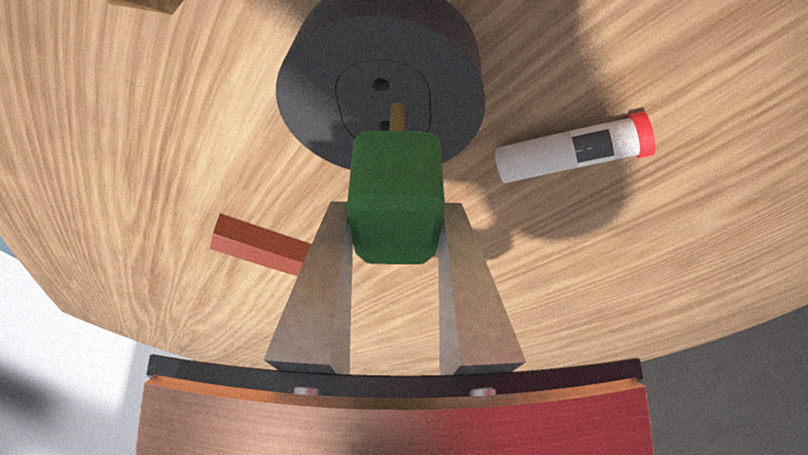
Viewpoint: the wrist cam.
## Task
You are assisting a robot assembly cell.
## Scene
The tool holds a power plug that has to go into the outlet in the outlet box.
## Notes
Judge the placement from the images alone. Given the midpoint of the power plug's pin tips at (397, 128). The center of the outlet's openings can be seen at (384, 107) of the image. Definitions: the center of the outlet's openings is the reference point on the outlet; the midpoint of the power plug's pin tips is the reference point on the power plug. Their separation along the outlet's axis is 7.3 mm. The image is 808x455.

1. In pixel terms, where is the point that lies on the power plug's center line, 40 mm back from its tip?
(395, 230)
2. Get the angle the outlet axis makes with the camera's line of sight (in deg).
42°
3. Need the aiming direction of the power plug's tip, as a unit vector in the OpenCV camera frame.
[-0.01, -0.85, 0.53]
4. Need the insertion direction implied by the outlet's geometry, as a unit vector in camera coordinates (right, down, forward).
[0.05, -0.85, 0.52]
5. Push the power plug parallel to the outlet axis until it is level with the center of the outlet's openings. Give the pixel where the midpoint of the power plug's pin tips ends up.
(398, 113)
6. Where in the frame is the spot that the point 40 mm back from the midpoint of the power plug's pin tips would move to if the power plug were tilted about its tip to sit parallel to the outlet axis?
(386, 230)
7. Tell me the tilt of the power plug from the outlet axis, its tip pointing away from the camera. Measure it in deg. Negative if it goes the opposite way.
1
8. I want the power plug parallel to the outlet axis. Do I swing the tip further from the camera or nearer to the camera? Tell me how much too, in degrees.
nearer, 1°
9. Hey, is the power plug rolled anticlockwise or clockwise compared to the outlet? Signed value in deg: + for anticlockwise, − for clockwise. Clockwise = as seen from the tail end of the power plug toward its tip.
-5
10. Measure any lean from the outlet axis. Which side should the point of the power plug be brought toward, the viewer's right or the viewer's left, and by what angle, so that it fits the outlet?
The viewer's right, 4°
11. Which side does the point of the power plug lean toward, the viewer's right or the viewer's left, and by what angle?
The viewer's left, 4°
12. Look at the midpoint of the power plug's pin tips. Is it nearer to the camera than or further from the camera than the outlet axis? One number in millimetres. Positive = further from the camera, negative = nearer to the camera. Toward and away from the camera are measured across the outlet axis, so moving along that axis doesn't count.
2.2
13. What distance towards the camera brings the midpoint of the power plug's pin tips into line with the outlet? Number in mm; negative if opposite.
2.2
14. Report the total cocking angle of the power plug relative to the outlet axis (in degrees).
4°
